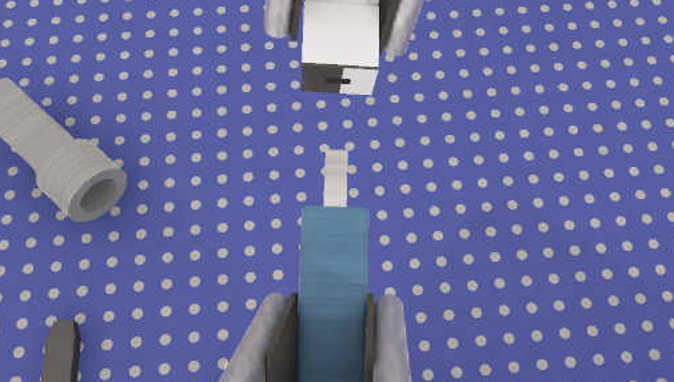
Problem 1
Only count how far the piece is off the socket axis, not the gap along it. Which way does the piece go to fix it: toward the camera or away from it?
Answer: Toward the camera, 2 mm.
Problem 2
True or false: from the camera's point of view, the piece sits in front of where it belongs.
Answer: False
